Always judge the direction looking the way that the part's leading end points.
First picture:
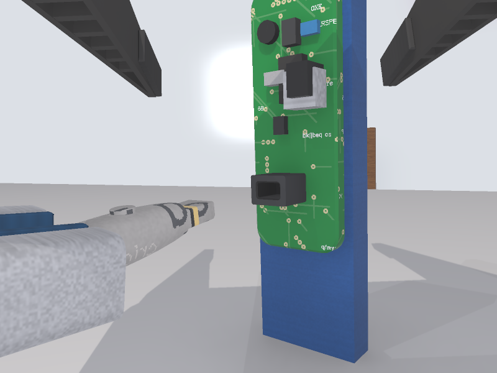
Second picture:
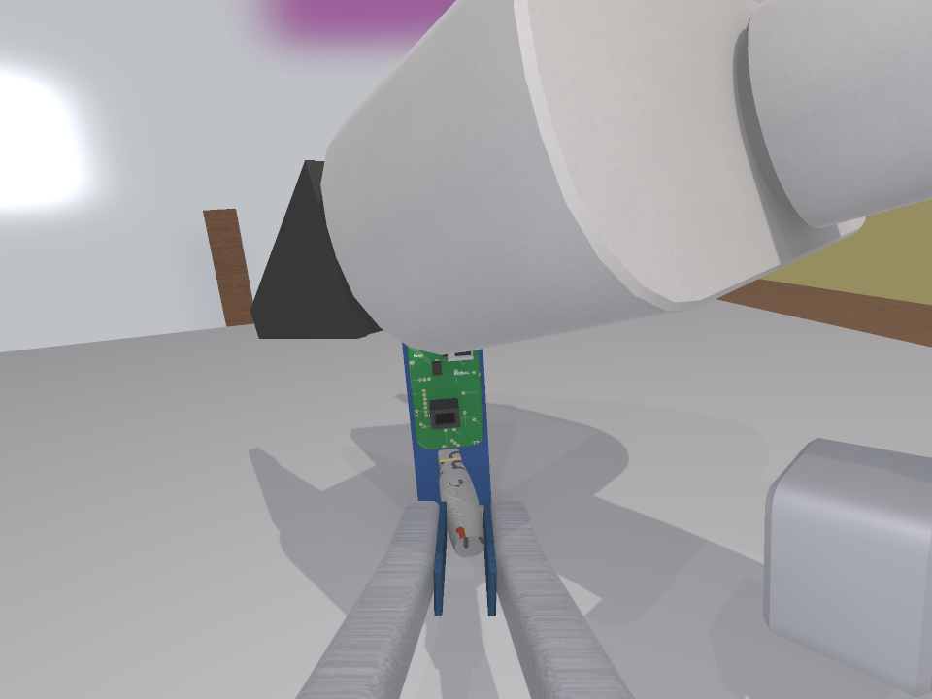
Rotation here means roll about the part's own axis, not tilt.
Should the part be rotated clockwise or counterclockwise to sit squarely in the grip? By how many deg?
clockwise, 3°

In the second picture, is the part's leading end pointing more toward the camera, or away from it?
away

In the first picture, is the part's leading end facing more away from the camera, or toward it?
away

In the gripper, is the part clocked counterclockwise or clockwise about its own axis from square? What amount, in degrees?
counterclockwise, 3°
